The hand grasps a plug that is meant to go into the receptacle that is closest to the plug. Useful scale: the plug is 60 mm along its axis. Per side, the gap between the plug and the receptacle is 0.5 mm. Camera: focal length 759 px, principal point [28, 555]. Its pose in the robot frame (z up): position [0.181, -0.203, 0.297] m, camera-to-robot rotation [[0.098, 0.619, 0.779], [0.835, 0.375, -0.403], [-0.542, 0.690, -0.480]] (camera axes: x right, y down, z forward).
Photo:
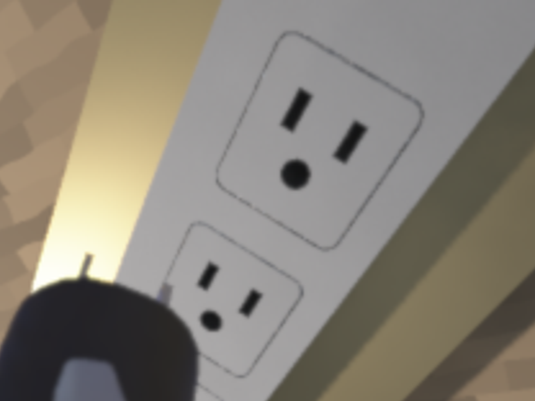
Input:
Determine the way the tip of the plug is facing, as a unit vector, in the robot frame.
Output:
[0.04, -0.34, -0.94]
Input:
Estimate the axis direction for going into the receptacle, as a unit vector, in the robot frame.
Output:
[0.00, 0.00, -1.00]
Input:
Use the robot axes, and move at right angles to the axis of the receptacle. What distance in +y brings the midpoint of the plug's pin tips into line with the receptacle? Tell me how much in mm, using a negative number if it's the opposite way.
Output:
5.8
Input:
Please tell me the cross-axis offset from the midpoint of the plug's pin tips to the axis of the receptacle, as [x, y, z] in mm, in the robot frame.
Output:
[5.0, 5.8, 0.0]
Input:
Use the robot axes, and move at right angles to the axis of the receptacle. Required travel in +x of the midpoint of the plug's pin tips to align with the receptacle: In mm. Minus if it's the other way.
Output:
5.0
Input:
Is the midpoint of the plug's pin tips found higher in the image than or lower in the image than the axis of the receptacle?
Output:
higher
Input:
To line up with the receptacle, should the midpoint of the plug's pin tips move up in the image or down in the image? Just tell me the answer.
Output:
down
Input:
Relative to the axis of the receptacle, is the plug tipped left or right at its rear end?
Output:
right
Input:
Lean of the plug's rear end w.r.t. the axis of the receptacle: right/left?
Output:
right
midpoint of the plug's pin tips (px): [111, 312]
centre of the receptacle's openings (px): [309, 149]
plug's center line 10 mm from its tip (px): [100, 348]
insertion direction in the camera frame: [0.54, -0.69, 0.48]
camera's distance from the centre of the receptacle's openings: 18.9 cm
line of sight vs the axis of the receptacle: 28°
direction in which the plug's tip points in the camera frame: [0.23, -0.75, 0.62]
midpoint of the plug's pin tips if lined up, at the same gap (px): [142, 347]
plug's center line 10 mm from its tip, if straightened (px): [79, 347]
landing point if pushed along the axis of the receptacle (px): [286, 119]
